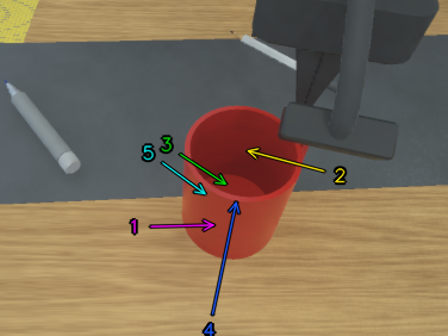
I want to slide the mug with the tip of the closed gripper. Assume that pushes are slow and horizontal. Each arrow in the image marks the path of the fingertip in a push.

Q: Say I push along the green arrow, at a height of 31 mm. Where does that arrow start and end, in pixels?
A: From (180, 154) to (225, 183)

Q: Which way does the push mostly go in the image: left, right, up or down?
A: right

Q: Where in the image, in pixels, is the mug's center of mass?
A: (240, 186)

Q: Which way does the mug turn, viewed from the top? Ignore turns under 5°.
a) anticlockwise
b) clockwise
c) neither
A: c
